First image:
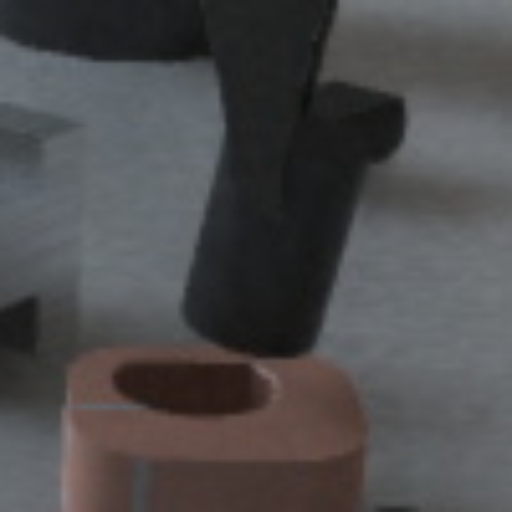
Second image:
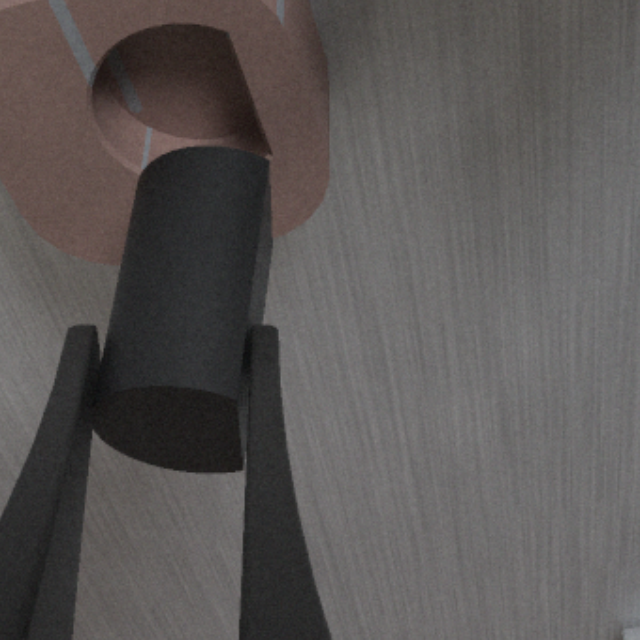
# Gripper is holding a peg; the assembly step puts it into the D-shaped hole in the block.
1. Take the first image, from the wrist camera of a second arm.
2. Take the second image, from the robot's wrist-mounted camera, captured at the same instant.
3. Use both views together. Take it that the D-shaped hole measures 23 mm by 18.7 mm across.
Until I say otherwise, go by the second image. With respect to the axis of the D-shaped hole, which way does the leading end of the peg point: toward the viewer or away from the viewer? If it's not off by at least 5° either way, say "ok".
toward
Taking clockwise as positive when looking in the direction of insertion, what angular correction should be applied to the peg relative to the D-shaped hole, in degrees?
-15°
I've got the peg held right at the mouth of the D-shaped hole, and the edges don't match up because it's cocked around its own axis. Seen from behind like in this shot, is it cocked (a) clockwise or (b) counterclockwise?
a
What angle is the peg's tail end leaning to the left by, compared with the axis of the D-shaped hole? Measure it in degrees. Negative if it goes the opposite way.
3
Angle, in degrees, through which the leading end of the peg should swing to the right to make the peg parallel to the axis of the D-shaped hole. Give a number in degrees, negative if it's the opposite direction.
-3
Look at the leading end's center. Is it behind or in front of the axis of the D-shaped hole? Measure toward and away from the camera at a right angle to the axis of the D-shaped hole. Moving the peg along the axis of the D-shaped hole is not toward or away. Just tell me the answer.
behind
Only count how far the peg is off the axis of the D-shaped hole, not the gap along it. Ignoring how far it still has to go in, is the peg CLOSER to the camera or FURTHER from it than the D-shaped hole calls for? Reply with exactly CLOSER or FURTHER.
FURTHER
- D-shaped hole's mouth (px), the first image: [195, 382]
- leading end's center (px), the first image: [249, 322]
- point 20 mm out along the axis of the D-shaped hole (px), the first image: [204, 249]
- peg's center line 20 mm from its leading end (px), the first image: [284, 196]
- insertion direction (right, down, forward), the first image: [-0.04, 0.89, 0.46]
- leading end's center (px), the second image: [222, 201]
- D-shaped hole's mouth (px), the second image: [189, 111]
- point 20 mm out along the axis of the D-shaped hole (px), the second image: [175, 229]
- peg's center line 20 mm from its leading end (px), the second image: [199, 348]
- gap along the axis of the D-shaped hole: 8.5 mm
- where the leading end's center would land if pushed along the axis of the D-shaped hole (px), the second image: [226, 154]
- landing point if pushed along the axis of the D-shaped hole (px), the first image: [244, 377]
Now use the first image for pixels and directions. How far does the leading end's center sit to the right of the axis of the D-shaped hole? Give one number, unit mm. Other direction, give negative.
7.0
